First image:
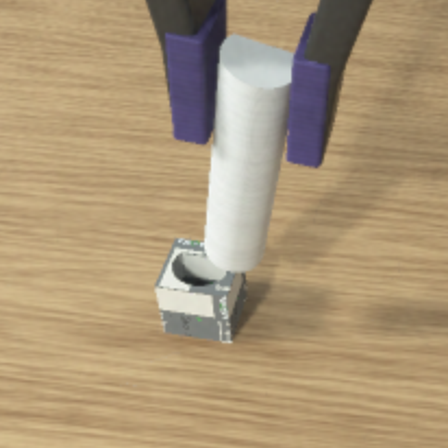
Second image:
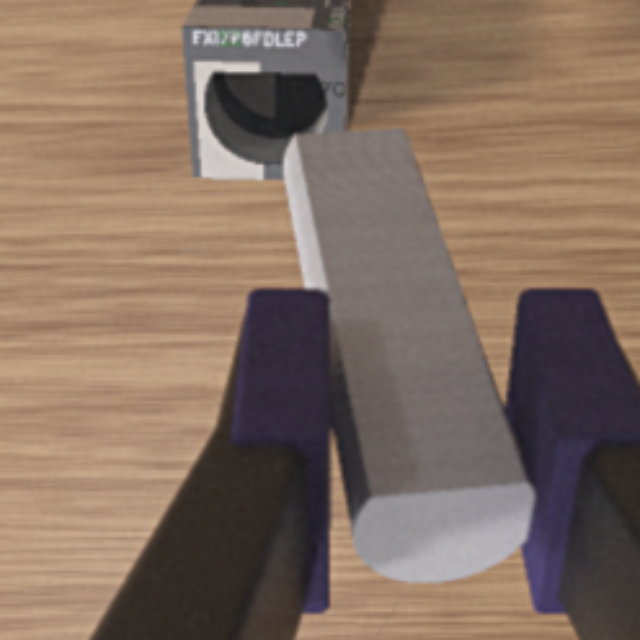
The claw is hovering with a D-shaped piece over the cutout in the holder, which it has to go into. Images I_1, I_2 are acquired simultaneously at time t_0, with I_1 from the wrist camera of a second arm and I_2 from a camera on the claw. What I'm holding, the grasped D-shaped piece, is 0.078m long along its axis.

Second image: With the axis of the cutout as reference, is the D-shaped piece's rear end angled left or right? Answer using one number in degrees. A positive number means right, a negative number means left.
13

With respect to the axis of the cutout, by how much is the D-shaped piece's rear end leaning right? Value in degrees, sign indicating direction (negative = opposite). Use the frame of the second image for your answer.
13

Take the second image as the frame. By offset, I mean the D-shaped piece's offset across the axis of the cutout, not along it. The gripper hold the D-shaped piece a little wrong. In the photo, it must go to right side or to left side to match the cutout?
Left side

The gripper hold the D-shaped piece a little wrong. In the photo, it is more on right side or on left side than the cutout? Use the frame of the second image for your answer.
Right side

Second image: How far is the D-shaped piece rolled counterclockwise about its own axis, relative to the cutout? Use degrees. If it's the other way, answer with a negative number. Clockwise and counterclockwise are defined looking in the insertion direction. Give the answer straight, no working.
0

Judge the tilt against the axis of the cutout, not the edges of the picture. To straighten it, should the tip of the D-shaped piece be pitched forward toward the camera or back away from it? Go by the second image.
The tip should be pitched back away from the camera.

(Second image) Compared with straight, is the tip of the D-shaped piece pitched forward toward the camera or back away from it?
The tip is pitched forward toward the camera.

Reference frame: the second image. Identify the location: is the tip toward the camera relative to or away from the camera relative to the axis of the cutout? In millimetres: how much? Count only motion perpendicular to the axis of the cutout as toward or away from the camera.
Away, 0.7 mm
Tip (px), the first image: (234, 247)
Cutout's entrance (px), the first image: (200, 266)
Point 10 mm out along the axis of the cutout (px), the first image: (197, 245)
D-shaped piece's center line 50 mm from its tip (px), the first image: (249, 139)
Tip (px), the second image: (348, 164)
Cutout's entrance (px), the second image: (265, 107)
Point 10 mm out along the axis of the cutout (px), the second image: (258, 129)
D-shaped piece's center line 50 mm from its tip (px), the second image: (402, 364)
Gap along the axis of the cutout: 14.7 mm
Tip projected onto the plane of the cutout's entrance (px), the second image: (352, 129)
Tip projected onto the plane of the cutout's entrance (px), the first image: (237, 278)

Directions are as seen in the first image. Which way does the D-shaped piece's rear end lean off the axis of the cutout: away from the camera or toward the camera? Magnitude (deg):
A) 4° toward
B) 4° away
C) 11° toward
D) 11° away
C

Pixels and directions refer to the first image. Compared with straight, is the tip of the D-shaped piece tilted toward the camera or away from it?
The tip is tilted 11° away from the camera.
